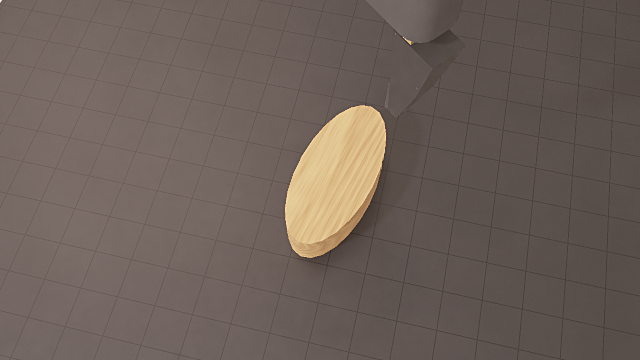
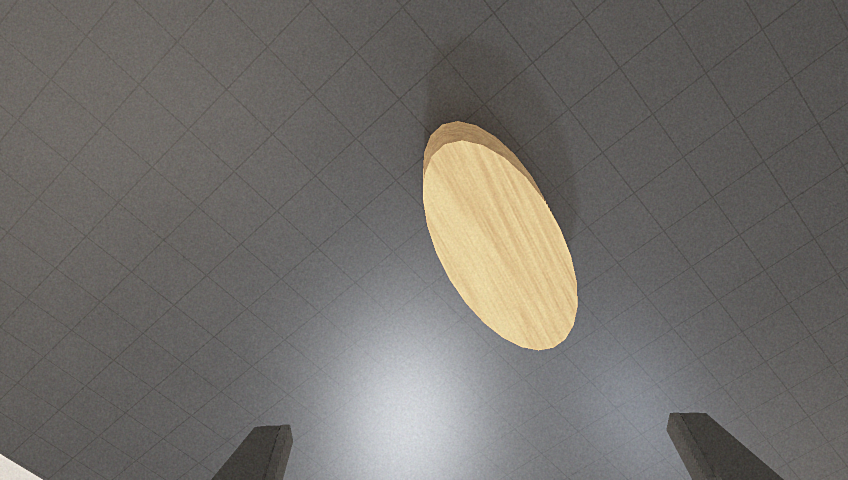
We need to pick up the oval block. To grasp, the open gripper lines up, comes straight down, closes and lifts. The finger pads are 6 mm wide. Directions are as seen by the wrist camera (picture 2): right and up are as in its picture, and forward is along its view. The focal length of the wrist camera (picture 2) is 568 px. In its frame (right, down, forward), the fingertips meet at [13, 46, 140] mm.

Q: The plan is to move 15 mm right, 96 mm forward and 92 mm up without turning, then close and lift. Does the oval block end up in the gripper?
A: No

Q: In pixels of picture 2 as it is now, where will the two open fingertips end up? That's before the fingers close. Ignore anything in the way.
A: [382, 132] and [604, 124]
